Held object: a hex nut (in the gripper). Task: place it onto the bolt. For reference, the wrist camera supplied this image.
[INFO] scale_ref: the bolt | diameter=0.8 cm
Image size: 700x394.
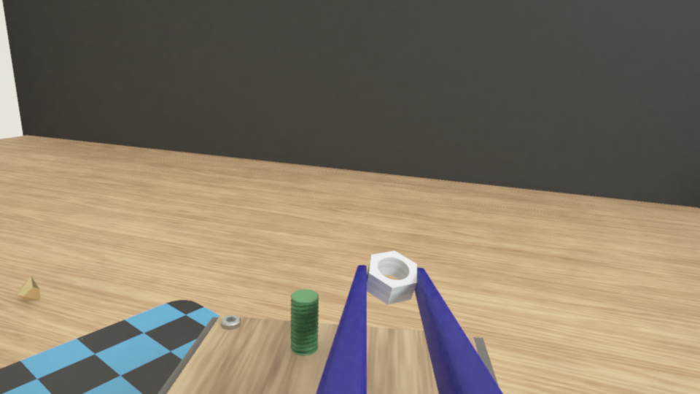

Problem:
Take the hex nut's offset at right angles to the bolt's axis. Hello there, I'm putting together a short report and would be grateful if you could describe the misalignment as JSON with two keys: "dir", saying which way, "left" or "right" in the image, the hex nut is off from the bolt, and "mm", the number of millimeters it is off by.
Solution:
{"dir": "right", "mm": 23.1}
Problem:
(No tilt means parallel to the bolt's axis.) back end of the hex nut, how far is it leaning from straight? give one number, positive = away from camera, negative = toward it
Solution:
-19°
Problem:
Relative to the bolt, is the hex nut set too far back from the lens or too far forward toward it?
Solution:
Too far back from the lens, 2.6 mm.
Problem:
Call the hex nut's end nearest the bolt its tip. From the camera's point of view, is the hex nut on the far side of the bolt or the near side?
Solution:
The far side
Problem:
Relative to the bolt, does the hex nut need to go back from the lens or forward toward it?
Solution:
Forward toward the lens, 2.6 mm.
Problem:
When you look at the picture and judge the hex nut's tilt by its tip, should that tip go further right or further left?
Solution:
The tip should go further right.
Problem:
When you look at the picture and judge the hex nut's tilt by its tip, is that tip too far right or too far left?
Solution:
The tip is too far left.
